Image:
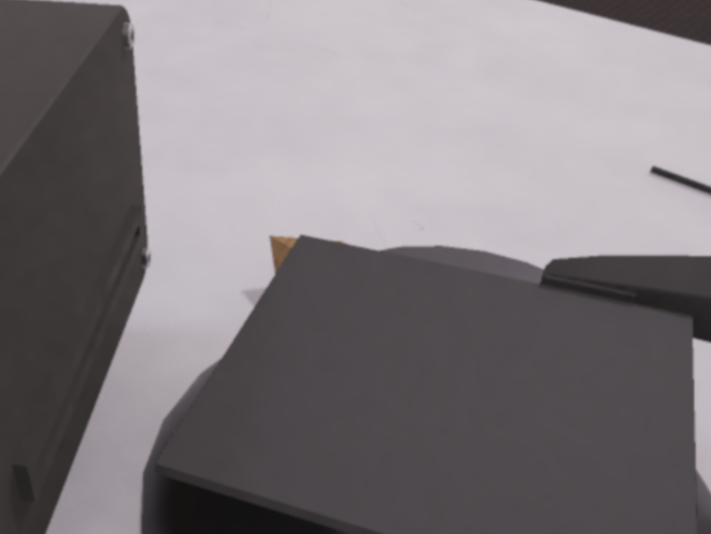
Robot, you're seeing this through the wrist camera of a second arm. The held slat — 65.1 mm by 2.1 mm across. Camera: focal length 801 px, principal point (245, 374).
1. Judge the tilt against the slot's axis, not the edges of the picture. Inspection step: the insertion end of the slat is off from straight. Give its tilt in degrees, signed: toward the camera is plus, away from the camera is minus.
-12°
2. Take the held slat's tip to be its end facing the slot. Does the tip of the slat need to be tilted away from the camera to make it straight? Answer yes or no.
no
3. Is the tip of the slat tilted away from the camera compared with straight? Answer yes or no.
yes
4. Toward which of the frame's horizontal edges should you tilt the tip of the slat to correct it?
Toward the bottom edge
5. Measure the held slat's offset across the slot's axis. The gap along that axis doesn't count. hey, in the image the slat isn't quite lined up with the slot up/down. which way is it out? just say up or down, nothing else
up
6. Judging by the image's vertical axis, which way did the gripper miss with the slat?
Up
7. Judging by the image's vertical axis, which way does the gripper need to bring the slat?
Down
